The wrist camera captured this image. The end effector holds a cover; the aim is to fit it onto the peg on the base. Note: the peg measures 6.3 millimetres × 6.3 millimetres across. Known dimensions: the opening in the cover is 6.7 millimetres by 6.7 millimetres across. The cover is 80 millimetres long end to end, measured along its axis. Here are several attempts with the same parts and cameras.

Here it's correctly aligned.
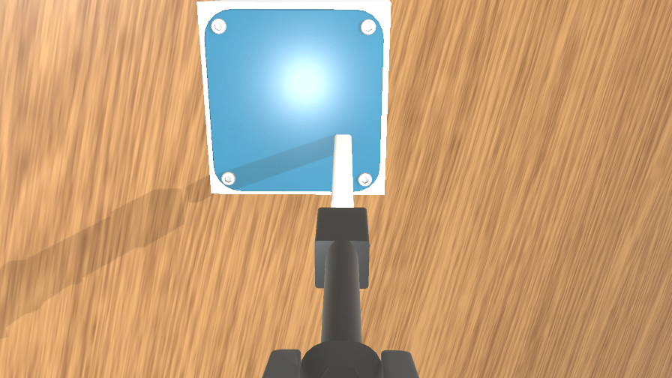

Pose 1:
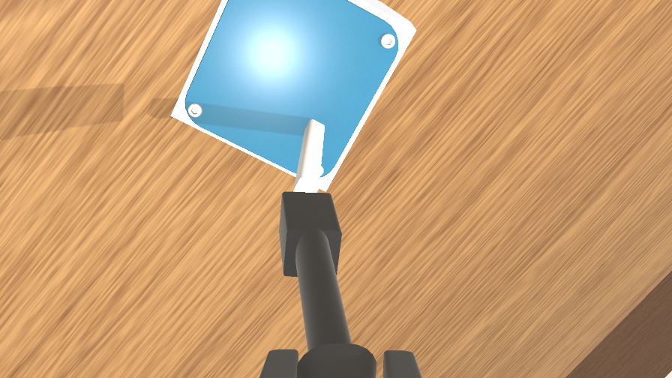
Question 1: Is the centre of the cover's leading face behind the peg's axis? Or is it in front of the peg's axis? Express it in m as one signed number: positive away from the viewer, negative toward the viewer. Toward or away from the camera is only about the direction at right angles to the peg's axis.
-0.0025

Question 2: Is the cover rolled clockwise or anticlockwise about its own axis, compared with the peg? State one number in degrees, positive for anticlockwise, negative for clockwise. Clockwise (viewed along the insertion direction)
+22

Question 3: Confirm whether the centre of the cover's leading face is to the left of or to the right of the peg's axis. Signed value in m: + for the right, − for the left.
+0.0006

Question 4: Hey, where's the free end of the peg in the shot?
[305, 191]

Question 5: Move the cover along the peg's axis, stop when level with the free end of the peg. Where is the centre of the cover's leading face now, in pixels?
[309, 183]

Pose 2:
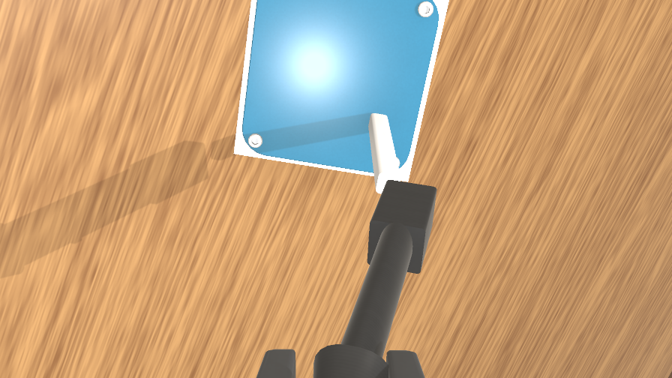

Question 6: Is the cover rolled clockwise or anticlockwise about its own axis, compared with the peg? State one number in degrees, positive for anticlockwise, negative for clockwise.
+7

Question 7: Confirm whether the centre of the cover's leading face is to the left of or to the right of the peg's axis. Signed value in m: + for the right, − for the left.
+0.0045

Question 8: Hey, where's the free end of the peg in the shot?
[388, 186]

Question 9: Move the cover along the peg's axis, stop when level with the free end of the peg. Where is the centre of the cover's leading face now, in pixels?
[405, 184]

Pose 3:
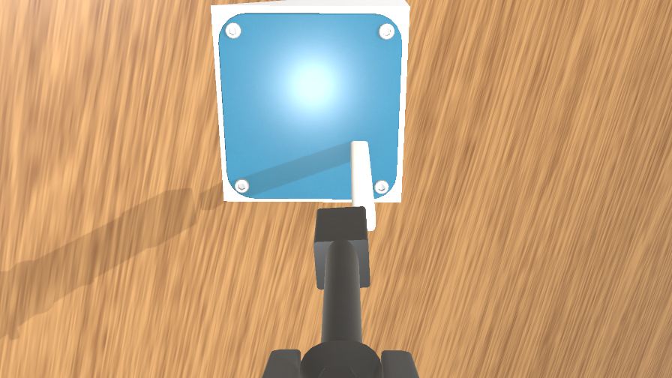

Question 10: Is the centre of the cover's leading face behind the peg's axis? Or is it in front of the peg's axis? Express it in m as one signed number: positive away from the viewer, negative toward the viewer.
-0.0007

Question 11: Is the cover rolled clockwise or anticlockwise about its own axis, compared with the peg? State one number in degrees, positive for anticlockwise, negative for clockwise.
+4

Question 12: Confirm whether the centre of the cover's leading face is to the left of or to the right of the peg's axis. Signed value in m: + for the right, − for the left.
-0.0058

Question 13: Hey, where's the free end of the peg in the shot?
[364, 222]

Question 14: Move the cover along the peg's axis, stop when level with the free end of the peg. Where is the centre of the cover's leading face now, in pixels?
[342, 220]

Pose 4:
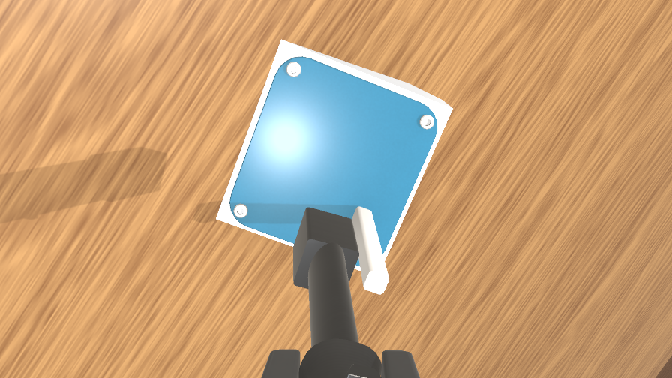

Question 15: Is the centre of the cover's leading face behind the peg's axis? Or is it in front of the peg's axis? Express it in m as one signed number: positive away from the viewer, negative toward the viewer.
-0.0204

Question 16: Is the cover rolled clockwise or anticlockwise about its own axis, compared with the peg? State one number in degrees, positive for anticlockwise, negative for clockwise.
+4

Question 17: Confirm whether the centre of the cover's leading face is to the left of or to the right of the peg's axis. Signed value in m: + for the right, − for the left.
-0.0128

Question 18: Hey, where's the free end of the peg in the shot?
[376, 284]

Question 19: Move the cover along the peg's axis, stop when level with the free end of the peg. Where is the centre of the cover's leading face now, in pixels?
[322, 223]

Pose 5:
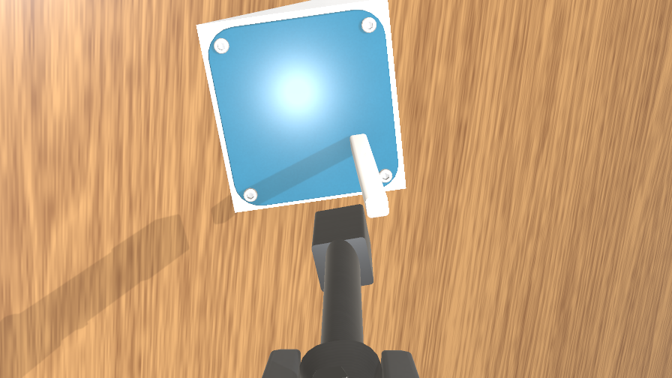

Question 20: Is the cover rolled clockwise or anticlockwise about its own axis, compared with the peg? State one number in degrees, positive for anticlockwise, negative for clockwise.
+4

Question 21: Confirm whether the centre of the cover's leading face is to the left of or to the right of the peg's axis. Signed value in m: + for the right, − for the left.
-0.0105

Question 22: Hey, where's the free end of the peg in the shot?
[377, 208]

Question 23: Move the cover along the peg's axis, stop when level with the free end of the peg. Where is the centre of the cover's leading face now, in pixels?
[340, 211]

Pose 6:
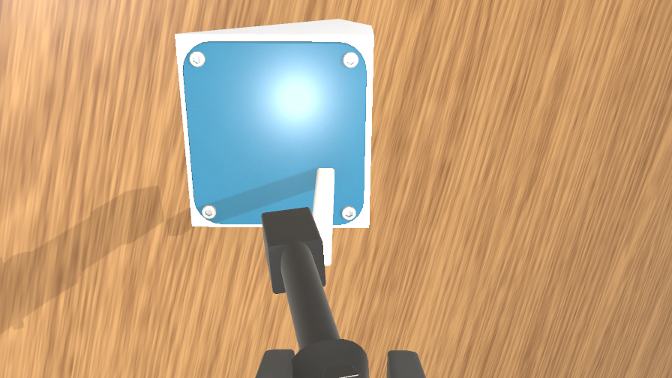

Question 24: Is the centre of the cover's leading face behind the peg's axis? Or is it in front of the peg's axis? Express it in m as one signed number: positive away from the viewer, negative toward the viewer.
-0.0079

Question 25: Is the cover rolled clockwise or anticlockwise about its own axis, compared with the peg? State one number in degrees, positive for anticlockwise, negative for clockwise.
+4

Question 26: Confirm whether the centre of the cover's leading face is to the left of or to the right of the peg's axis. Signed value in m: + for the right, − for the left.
-0.0094

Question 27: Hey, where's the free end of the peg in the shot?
[319, 258]

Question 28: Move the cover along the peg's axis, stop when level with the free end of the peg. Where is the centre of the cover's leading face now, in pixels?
[288, 227]

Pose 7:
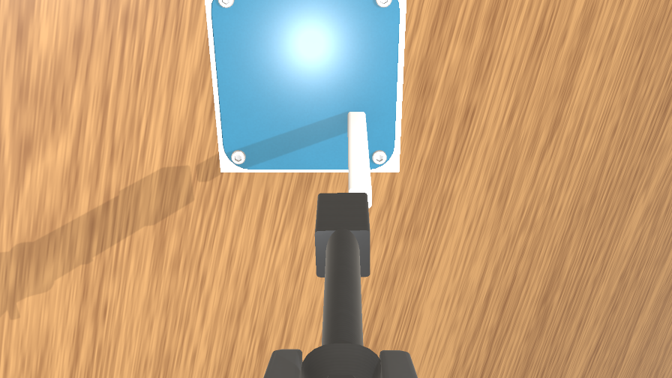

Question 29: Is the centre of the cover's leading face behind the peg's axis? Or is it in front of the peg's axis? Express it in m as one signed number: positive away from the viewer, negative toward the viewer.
+0.0006

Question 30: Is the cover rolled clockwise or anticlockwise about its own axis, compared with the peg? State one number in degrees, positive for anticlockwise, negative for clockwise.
+1

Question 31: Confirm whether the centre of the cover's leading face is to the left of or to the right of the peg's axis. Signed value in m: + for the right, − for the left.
-0.0047

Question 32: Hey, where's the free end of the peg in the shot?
[360, 200]

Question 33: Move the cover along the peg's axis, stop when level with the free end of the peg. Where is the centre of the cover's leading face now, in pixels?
[343, 203]
